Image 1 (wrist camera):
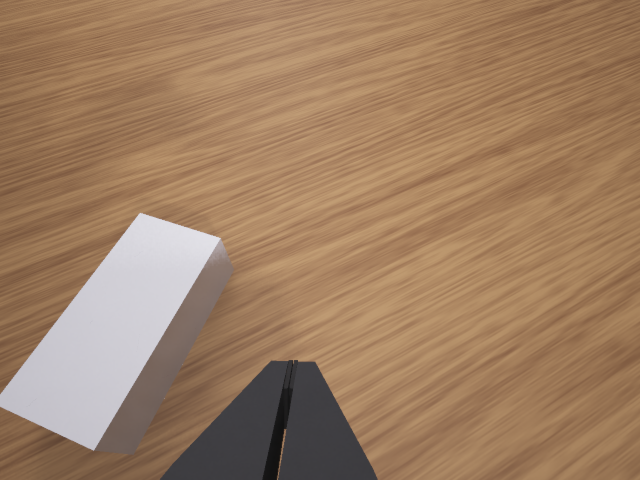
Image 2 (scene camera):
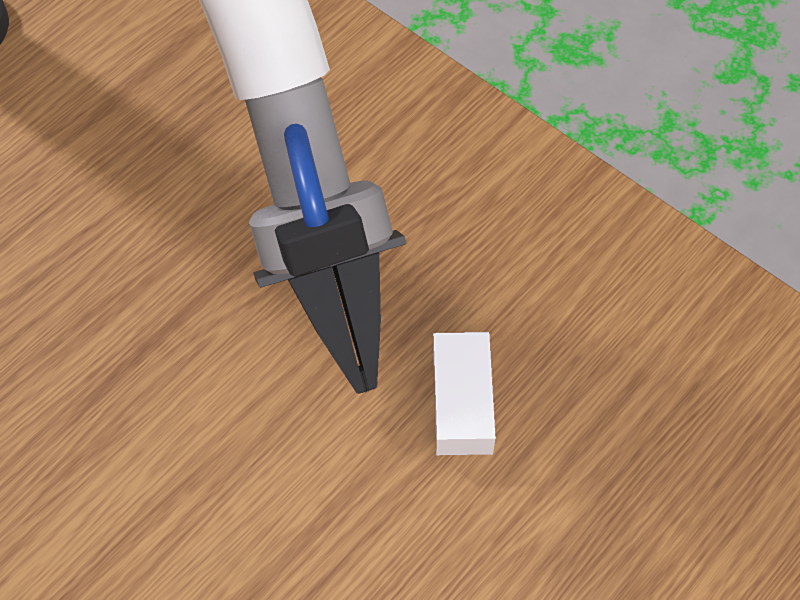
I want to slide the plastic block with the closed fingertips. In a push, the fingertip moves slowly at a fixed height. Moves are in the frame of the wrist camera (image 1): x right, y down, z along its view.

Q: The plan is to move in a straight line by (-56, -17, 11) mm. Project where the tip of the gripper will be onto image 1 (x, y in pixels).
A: (136, 319)

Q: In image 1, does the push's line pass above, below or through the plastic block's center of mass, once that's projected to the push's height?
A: Through it

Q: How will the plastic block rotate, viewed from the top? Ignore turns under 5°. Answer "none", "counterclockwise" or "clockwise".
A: none
